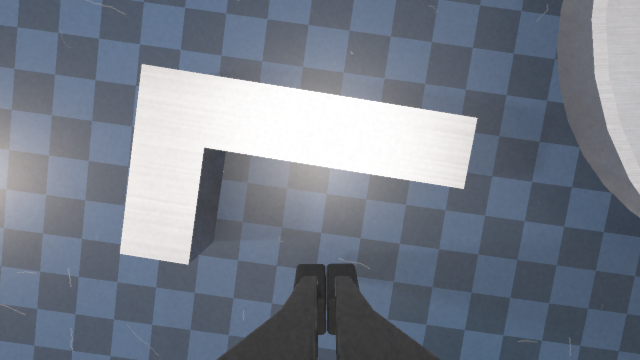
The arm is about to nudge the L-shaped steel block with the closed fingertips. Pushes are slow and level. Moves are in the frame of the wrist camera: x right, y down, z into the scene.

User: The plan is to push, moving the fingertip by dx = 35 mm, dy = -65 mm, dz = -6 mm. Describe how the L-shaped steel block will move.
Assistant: It slides, and turns counterclockwise by about 30° (seen from above).

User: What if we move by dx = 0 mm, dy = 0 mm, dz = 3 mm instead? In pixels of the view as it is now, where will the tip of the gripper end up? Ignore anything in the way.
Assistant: [325, 277]
